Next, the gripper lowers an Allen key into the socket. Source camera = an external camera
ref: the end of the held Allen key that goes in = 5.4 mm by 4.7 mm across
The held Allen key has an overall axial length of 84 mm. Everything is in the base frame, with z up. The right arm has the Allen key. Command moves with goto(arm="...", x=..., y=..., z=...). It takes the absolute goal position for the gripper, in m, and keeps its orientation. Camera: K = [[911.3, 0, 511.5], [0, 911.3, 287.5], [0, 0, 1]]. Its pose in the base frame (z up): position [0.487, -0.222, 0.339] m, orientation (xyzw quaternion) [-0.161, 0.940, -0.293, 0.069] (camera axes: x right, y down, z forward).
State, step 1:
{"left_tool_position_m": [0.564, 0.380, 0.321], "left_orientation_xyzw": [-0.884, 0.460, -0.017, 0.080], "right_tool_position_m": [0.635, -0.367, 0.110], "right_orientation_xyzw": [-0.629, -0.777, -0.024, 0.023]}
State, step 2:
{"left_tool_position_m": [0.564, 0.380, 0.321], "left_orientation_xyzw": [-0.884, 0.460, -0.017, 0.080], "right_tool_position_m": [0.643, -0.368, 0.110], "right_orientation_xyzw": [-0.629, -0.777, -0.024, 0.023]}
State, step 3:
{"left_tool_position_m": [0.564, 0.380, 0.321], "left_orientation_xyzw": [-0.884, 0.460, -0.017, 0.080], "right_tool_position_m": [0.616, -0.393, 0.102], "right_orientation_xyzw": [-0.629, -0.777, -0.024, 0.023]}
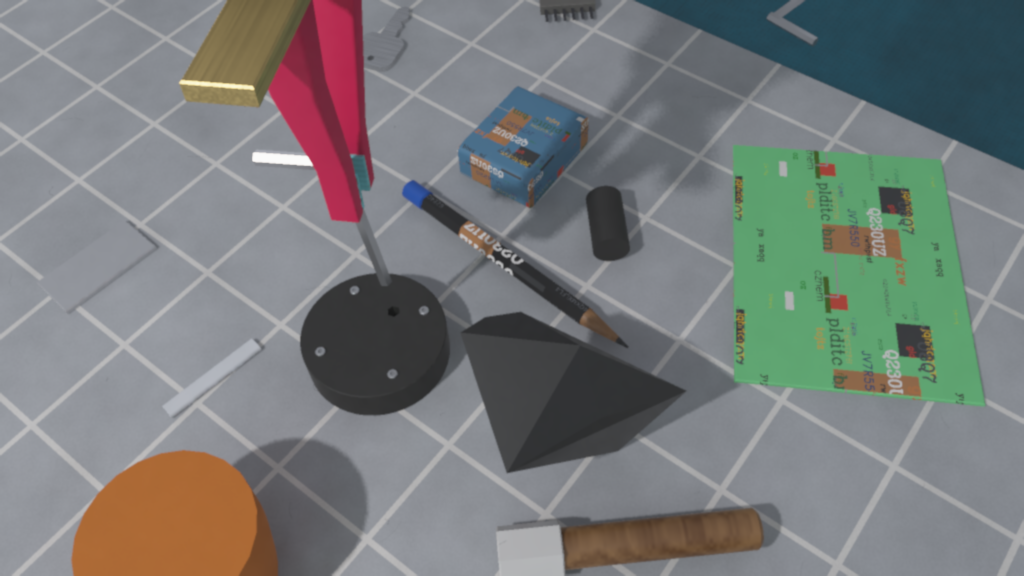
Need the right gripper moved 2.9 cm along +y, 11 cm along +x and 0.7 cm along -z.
goto(arm="right", x=0.726, y=-0.364, z=0.095)
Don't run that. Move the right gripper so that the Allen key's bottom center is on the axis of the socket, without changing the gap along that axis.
goto(arm="right", x=0.616, y=-0.394, z=0.102)
